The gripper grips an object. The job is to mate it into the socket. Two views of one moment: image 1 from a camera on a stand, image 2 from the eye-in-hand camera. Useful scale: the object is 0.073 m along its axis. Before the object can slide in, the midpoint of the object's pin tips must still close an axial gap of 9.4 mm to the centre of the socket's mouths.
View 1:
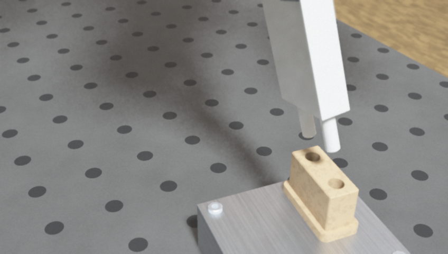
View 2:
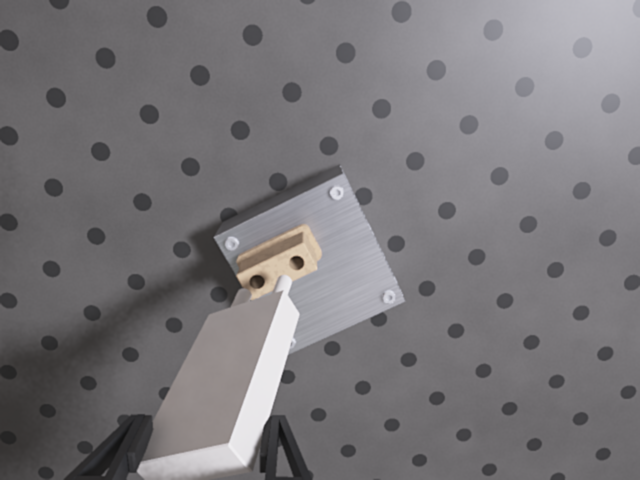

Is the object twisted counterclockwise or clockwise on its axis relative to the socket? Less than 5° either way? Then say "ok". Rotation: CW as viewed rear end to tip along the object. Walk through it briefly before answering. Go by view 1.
Across its tip, its midline runs from [314, 144] to [326, 140]
Matched to the socket, that would run from [314, 144] to [326, 140]
So it's rolled about 0°
Final answer: ok
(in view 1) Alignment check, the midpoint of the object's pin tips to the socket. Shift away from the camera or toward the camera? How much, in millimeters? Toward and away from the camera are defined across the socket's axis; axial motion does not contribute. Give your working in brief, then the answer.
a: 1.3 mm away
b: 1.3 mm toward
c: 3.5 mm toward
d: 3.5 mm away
View 1: tip at [320, 142], socket at [324, 169]
View 2: tip at [264, 286], socket at [276, 272]
Let g be the gap along the axis, d the offset away from view 1's camera, and s the offset to the right in view 1
s ≈ -2.4 mm
In view 1 it looks 9.6 mm out along the axis: 0.79 g + 0.62 d = 9.6
In view 2 it looks -3.5 mm across the axis (right is positive): -1.0 d - 0.02 s = -3.5
Solving: g = 9.4 mm, d = 3.5 mm
Final answer: c
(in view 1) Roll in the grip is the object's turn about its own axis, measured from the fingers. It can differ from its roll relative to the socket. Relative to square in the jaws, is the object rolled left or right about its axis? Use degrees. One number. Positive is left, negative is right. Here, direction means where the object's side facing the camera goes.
-29
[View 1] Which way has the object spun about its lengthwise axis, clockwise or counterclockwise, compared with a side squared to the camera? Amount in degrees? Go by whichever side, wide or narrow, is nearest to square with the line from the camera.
Counterclockwise, 25°
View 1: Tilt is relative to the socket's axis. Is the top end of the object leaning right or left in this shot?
Left.
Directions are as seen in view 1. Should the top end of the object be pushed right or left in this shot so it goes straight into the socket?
Right.
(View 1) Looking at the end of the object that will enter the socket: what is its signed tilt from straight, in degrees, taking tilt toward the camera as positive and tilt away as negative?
8°
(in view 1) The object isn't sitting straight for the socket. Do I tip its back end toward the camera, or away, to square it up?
Toward
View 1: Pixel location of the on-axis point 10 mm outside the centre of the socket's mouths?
[327, 147]
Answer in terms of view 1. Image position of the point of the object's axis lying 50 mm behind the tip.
[296, 7]
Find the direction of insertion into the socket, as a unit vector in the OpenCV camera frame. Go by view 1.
[-0.01, 0.83, 0.56]
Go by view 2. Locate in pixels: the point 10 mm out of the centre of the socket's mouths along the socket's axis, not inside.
[275, 282]
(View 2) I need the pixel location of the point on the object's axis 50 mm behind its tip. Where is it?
[220, 394]
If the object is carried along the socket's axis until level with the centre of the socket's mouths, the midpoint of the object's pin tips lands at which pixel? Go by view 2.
[266, 277]
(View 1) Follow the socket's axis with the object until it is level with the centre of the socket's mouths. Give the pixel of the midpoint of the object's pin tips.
[318, 163]
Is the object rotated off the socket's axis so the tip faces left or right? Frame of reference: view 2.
Right
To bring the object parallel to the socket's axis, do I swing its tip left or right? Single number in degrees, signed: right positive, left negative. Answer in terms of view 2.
-7
